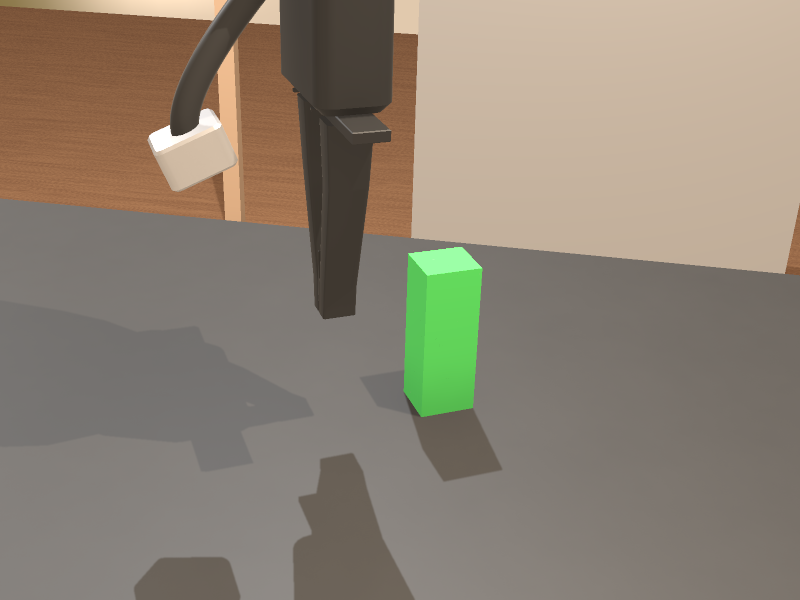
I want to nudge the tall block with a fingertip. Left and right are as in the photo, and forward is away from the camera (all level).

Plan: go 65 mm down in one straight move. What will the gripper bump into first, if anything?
Nothing
